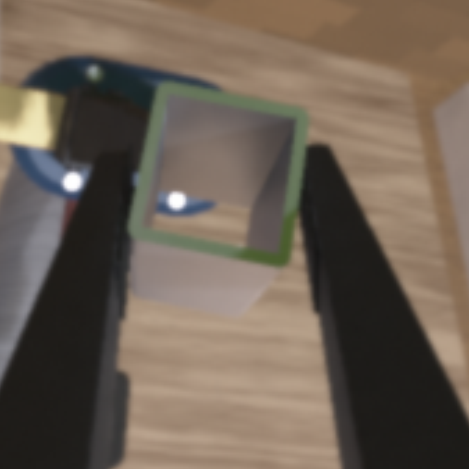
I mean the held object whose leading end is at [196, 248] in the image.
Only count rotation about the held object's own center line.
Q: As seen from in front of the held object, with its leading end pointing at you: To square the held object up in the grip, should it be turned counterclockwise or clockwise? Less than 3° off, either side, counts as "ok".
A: Clockwise
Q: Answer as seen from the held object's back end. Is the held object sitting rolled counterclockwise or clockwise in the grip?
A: Clockwise
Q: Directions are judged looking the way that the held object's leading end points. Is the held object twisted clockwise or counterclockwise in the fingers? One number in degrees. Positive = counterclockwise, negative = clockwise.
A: -12
